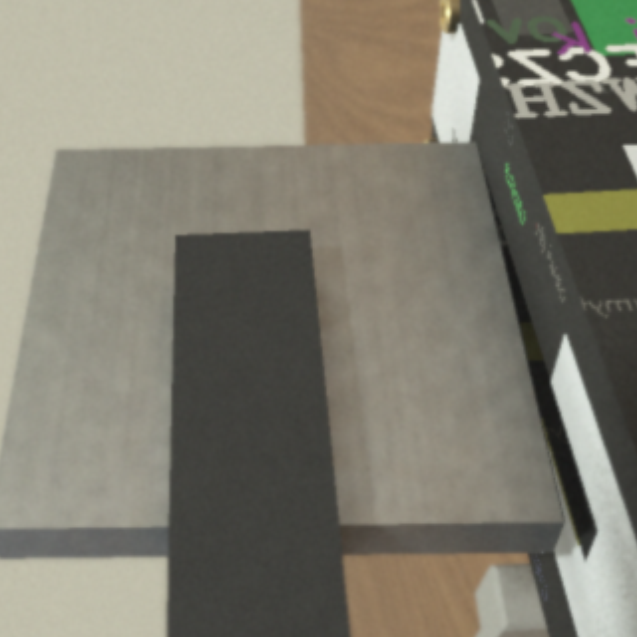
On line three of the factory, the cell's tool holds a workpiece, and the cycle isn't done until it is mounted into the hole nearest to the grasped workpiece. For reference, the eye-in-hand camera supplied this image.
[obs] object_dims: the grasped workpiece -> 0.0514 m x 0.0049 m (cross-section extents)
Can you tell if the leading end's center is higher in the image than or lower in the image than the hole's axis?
higher
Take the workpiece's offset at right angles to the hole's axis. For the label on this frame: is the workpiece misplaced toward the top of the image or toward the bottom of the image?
Top
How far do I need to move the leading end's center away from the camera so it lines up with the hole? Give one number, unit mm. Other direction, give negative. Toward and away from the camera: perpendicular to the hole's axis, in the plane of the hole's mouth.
0.7
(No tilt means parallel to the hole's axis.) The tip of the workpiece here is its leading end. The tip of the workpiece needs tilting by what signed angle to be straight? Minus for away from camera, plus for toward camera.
-1.7°
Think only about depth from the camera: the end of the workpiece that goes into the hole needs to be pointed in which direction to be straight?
Away from the camera
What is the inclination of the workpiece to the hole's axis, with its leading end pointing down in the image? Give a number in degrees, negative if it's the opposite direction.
2.4
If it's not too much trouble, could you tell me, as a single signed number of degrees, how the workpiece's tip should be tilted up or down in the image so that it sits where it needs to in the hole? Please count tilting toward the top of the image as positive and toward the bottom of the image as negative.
+2.4°
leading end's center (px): [510, 318]
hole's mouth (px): [524, 327]
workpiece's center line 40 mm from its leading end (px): [114, 324]
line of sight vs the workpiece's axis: 77.0 degrees
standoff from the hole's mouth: 1.5 mm
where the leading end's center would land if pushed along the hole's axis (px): [525, 317]
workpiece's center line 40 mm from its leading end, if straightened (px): [114, 341]
